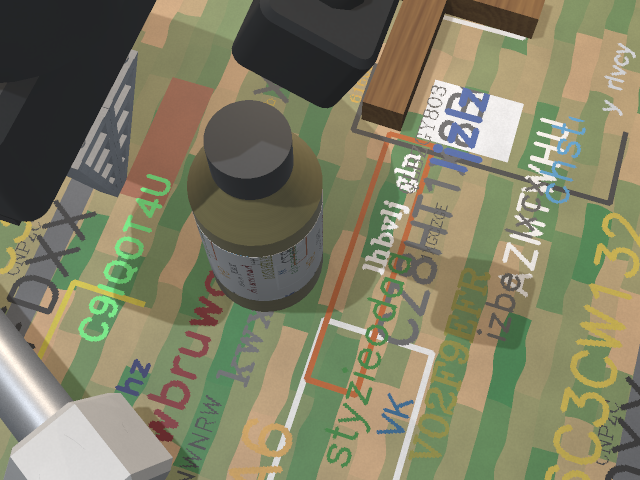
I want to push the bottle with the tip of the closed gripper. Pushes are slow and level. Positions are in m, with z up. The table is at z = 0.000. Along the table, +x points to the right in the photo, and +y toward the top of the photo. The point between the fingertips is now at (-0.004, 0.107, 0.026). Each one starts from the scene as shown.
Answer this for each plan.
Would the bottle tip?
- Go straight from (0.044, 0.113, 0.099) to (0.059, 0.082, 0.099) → Yes
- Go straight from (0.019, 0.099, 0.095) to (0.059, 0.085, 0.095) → Yes
